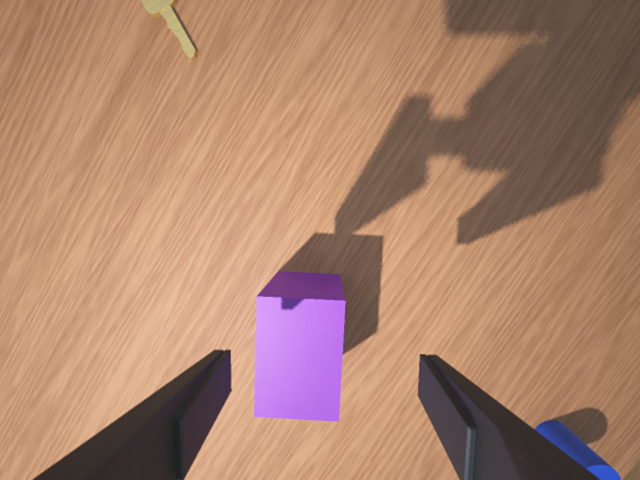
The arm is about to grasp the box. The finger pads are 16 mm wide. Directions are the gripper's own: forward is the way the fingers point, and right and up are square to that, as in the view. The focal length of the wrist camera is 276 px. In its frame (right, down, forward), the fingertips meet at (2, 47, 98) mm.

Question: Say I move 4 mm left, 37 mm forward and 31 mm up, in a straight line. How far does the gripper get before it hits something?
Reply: All the way

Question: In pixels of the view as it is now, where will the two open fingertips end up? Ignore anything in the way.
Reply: (249, 263) and (387, 266)

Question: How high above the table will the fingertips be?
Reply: 58 mm

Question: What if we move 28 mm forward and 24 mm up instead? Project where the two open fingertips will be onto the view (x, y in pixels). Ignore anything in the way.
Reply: (251, 284) and (400, 287)

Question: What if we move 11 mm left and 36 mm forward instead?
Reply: (234, 328) and (370, 331)
